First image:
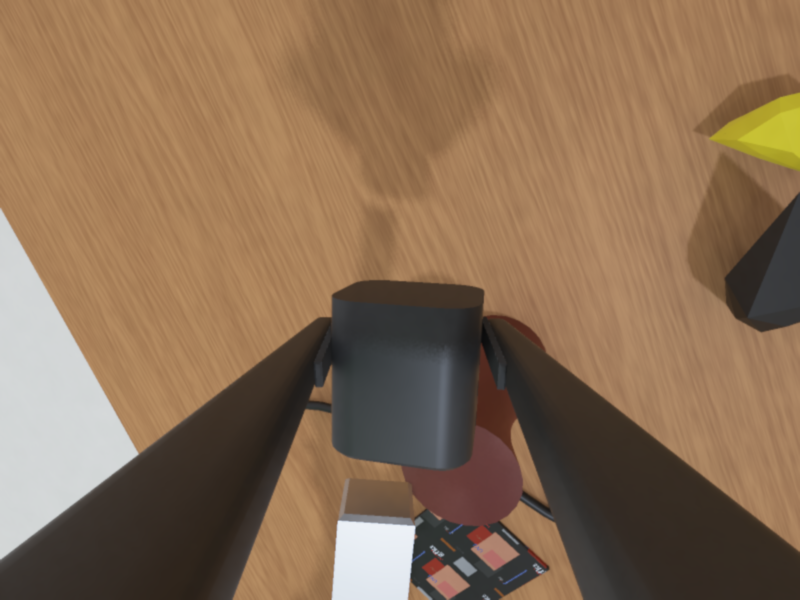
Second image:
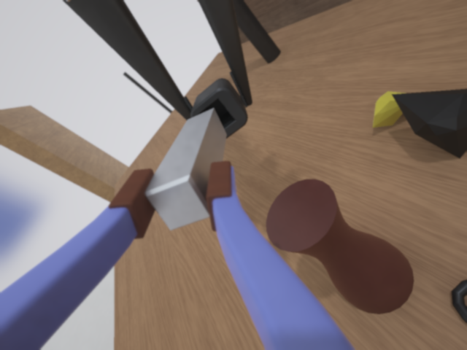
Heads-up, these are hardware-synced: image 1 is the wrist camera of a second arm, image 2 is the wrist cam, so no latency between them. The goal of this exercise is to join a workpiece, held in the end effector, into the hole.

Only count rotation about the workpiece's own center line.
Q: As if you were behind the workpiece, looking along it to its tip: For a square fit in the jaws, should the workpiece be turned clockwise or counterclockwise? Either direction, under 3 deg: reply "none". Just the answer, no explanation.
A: clockwise
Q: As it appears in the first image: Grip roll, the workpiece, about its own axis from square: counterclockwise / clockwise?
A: clockwise
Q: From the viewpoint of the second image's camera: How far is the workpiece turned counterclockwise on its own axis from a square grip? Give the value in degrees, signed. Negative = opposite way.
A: 18
